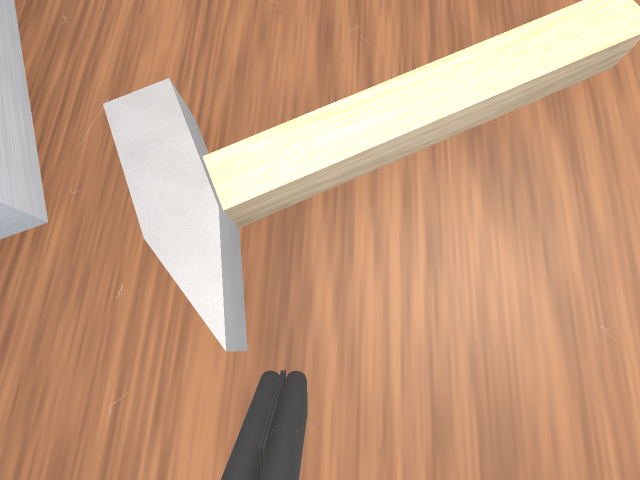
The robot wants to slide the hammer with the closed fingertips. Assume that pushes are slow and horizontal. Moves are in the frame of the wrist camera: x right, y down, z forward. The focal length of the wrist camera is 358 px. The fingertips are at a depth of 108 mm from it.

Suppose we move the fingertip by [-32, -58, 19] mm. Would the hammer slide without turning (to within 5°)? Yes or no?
No
